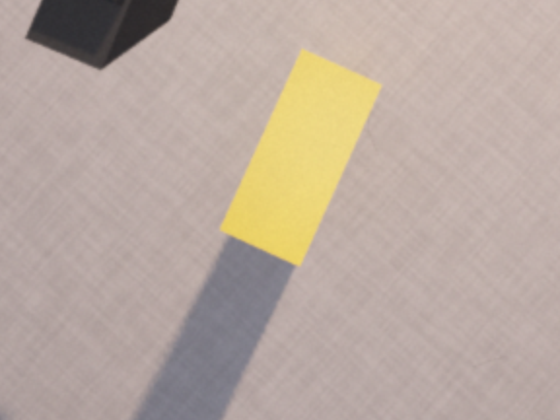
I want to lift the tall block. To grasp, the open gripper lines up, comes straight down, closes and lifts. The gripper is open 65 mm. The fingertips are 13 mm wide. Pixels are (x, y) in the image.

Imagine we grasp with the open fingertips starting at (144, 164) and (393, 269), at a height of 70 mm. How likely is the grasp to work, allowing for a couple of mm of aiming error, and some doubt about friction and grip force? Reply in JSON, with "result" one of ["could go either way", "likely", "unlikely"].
{"result": "likely"}
